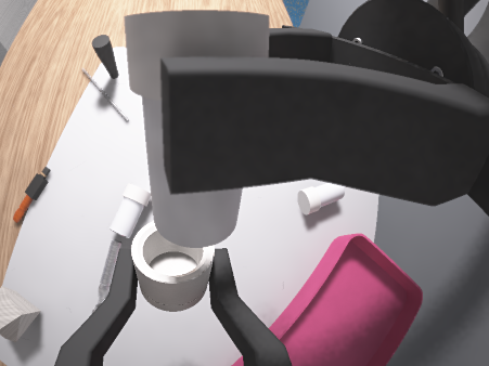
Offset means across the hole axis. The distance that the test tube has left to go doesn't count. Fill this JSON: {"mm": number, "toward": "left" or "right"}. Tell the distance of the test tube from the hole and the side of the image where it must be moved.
{"mm": 7.1, "toward": "left"}
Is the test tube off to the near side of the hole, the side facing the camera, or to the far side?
near
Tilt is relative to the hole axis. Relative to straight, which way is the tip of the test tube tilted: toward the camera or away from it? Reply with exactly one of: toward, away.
toward
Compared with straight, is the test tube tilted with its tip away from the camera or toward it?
It's tilted with its tip toward the camera.
